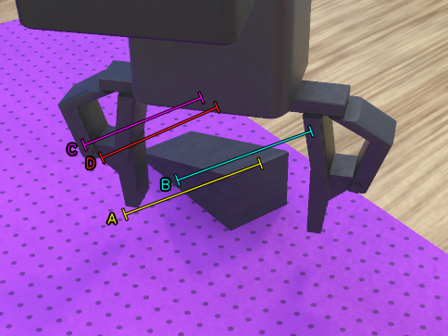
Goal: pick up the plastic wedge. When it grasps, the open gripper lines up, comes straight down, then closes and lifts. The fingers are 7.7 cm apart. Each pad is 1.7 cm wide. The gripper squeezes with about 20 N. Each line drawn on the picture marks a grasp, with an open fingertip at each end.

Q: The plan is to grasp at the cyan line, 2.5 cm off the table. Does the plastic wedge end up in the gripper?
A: Yes.
